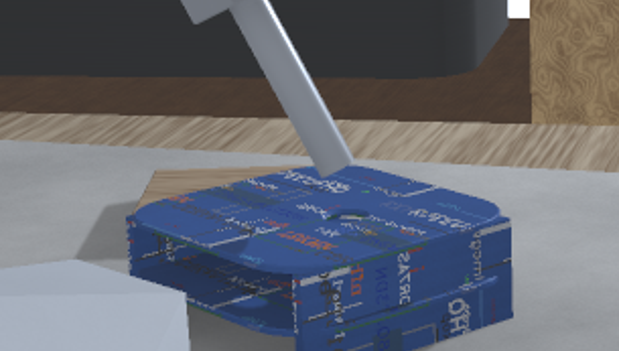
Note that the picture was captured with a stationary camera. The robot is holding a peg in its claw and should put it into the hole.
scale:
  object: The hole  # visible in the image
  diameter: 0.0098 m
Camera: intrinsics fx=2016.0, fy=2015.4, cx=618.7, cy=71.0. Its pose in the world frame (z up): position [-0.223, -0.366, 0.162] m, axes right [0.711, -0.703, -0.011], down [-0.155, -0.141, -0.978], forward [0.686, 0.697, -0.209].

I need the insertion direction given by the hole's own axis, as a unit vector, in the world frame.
[0.00, 0.00, -1.00]
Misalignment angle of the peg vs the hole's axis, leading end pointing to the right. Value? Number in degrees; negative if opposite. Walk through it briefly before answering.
Leading end at (338, 168)
30 mm back along its center line: (277, 57)
If it were straight, that would be at (333, 44)
The difference has a component of 56.1 px to the left
At about 4.3 px/mm, that's 56.1 / 4.3 = 13.0 mm
Its top leans asin(13.0 / 30) = 26° that way, so its leading end points to the right
=> 26
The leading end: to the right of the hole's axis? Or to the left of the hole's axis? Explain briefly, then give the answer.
Leading end at (338, 168), hole at (345, 215)
Gap along the axis ≈ 12.9 mm
Pushed straight in, it lands at (340, 221)
Its miss has a component of 5.1 px to the left
Scale that way ≈ 4.2 px/mm
Offset = 5.1 / 4.2 = 1.2 mm
=> left
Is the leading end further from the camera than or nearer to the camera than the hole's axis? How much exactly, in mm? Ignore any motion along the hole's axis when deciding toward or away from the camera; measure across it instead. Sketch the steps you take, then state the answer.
Leading end at (338, 168), hole at (345, 215)
Gap along the axis ≈ 12.9 mm
Pushed straight in, it lands at (340, 221)
Its miss has a component of 5.4 px nearer to the camera
Scale that way ≈ 1.15 px/mm
Offset = 5.4 / 1.15 = 4.7 mm
=> 4.7 mm nearer
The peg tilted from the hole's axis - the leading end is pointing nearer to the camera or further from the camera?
nearer
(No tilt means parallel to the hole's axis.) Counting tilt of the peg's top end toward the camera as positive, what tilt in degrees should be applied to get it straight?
8°
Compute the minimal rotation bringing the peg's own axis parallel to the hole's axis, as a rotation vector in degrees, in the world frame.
[21, 16, 0]
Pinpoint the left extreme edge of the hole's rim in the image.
(324, 216)
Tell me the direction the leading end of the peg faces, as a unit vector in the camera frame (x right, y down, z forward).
[0.46, 0.88, 0.13]
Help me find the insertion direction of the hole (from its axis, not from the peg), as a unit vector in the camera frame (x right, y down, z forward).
[0.01, 0.98, 0.21]
